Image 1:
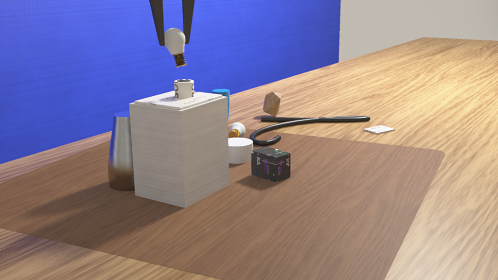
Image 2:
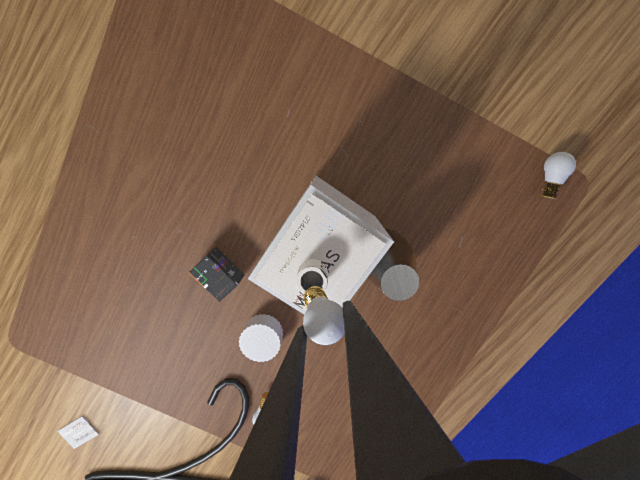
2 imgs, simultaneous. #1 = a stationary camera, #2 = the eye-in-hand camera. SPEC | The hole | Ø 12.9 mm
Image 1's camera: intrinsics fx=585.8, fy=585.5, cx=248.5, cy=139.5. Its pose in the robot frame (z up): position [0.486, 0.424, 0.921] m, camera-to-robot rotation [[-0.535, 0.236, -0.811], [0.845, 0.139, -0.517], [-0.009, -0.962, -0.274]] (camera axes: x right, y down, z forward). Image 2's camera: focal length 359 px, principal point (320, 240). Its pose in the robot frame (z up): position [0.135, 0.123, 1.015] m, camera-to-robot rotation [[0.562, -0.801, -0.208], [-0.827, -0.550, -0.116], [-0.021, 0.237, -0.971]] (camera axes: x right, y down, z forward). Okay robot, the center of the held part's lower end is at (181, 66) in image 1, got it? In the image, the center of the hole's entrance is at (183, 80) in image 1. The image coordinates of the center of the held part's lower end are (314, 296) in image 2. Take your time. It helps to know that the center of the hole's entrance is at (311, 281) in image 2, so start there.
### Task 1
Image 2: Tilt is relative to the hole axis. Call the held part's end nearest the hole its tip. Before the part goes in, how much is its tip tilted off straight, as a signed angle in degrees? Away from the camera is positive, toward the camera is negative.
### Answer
-5°
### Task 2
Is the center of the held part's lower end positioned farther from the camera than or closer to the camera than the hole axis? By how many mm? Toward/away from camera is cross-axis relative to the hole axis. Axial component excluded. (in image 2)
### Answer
Farther, 2.8 mm
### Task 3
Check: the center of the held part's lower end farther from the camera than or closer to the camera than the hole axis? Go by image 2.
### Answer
Farther
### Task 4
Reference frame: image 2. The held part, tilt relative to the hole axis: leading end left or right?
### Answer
Left
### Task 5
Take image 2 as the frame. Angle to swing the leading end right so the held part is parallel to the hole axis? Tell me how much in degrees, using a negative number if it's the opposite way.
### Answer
14
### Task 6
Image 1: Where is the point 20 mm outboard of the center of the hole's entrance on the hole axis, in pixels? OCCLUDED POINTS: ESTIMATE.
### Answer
(182, 58)
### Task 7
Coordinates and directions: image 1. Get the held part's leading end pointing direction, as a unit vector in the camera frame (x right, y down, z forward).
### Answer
[0.25, 0.95, 0.17]
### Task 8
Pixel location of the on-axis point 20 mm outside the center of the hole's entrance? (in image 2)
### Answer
(310, 295)
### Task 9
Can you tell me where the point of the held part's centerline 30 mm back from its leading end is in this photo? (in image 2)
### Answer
(327, 328)
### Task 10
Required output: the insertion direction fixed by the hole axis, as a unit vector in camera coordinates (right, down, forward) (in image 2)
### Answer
[0.02, -0.24, 0.97]
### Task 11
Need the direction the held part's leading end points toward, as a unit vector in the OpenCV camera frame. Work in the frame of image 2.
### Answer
[-0.21, -0.33, 0.92]
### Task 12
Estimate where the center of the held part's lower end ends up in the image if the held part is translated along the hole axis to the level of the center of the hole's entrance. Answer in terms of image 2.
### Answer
(315, 286)
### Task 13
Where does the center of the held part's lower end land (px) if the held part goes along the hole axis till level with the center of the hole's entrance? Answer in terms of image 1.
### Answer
(181, 80)
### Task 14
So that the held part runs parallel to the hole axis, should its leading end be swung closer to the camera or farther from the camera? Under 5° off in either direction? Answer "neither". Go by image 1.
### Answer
Farther
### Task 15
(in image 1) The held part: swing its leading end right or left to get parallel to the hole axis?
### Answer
Left
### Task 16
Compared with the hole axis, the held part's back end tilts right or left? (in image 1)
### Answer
Left
